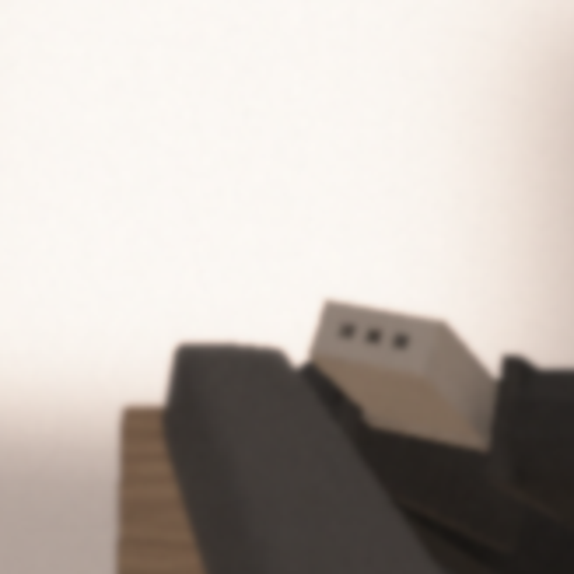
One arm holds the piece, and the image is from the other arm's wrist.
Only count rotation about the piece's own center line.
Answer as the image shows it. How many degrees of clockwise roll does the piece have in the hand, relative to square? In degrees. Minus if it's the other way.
+7
